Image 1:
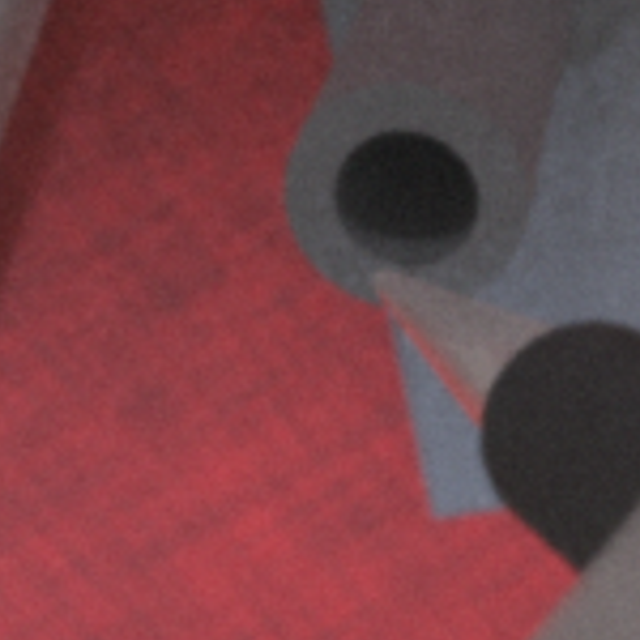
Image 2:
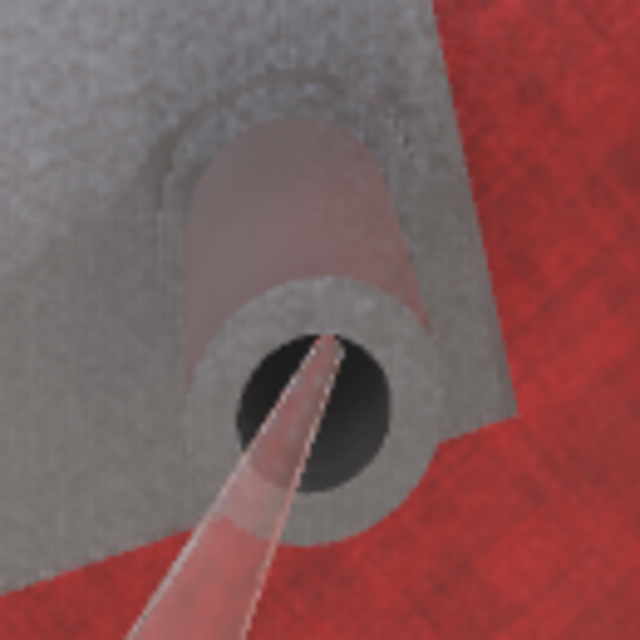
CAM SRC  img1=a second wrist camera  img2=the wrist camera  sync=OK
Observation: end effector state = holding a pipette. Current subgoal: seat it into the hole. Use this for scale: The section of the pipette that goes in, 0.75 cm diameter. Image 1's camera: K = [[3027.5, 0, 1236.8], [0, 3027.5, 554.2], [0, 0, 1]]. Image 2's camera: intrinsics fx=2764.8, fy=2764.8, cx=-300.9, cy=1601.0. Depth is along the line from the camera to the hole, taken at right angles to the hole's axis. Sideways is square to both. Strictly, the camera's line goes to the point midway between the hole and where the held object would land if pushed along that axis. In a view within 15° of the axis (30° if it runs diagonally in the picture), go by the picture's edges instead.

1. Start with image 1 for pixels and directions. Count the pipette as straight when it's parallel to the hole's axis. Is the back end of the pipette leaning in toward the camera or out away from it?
toward
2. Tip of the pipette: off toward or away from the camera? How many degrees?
Away, 16°
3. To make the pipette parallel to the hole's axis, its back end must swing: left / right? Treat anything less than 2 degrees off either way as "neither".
left
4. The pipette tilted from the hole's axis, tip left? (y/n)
yes
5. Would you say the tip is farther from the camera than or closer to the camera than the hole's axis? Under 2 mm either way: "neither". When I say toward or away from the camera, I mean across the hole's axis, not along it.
farther
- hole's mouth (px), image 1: [406, 198]
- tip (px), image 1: [385, 282]
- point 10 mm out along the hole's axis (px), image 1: [388, 252]
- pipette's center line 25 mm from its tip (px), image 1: [473, 346]
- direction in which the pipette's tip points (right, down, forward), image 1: [-0.43, -0.21, 0.88]
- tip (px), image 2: [328, 349]
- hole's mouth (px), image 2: [313, 415]
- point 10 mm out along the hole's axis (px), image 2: [320, 464]
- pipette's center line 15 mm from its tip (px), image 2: [258, 493]
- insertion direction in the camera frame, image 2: [0.14, -0.60, 0.79]
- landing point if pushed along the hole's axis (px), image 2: [326, 334]
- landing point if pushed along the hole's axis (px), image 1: [392, 263]
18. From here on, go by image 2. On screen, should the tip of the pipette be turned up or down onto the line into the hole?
down
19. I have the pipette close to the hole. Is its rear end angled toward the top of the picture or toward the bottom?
Bottom
